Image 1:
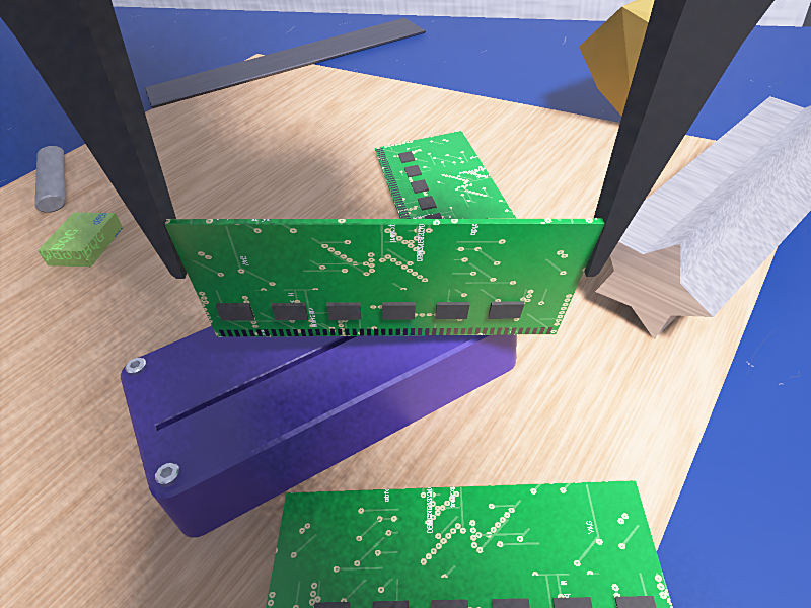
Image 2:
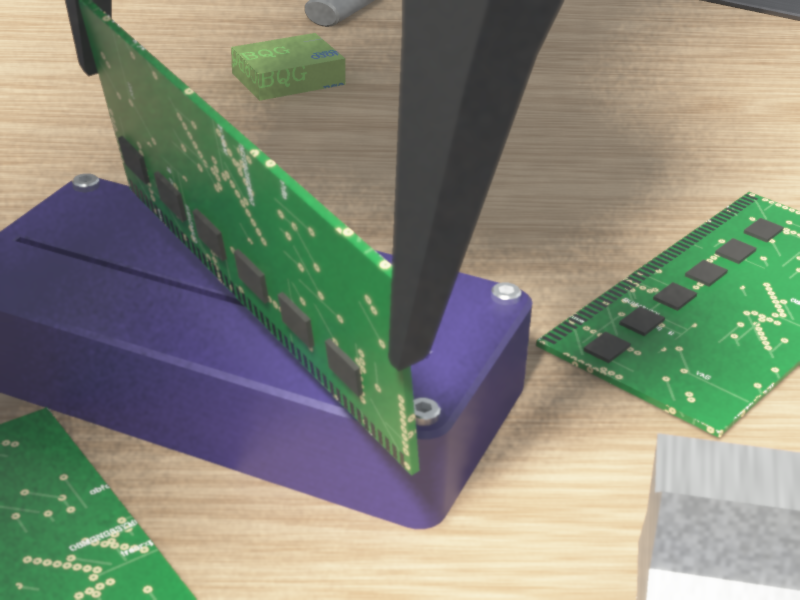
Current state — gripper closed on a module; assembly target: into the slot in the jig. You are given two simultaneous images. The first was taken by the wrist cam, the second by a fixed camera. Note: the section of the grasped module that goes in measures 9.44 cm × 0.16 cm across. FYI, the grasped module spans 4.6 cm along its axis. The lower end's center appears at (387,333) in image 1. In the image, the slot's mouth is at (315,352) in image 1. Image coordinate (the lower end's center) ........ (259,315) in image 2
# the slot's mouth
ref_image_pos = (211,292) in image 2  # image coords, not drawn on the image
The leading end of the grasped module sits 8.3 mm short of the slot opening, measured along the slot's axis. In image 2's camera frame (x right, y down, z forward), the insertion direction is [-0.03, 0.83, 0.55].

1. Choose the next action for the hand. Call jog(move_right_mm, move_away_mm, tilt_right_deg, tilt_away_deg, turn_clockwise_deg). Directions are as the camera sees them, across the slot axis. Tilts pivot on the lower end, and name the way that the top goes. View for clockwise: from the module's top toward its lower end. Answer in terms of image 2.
jog(-9.0, 20.9, 7, 12, -29)
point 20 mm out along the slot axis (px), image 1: (300,303)
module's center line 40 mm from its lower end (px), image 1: (387,239)
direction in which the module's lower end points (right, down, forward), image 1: [-0.02, 0.57, 0.82]
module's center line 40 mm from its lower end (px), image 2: (226,148)
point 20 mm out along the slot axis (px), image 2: (206,206)
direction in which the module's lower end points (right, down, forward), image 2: [0.06, 0.69, 0.72]
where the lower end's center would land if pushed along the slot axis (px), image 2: (260,351)
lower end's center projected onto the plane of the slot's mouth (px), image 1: (391,353)
